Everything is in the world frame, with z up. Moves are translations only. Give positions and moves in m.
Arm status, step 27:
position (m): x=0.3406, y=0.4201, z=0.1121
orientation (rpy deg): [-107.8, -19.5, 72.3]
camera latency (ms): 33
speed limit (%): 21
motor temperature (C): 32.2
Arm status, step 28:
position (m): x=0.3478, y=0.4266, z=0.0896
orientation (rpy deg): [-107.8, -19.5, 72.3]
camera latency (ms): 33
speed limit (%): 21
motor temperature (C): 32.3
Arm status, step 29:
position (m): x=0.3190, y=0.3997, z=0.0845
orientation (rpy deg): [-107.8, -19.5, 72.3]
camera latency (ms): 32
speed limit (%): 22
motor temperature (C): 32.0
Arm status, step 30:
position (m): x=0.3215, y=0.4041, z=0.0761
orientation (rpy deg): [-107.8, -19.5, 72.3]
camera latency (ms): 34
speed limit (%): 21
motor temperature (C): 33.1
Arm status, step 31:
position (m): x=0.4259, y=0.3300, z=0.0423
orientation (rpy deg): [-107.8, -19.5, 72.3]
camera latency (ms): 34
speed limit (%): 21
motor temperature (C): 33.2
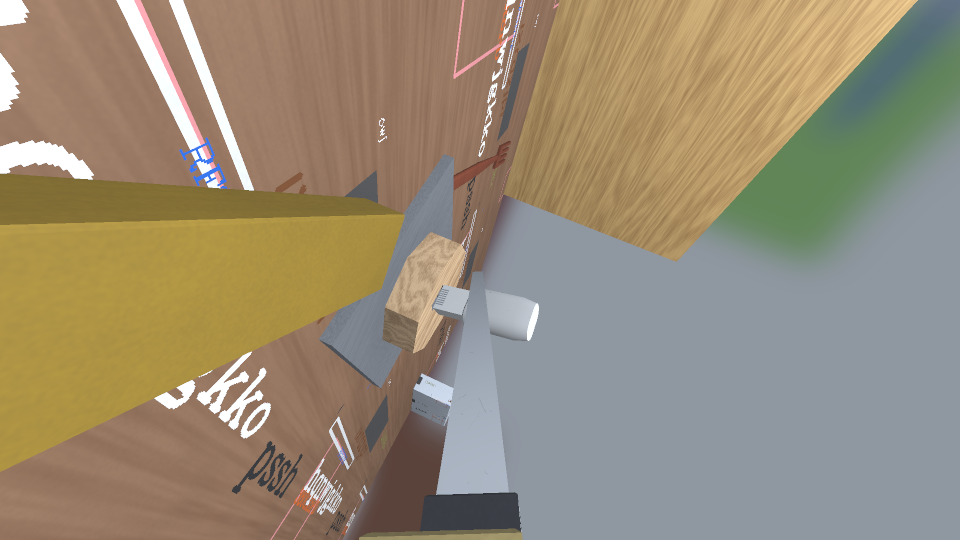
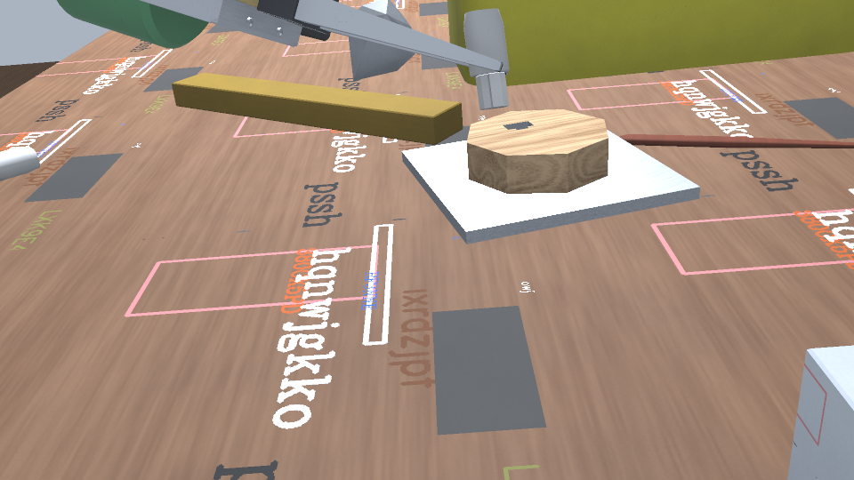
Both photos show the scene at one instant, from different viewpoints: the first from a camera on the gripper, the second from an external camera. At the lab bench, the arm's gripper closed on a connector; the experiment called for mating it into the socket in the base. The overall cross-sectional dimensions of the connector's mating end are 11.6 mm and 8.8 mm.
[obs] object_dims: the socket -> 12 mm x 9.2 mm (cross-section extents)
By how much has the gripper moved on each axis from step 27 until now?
x=0.0853, y=-0.0901, z=-0.0698
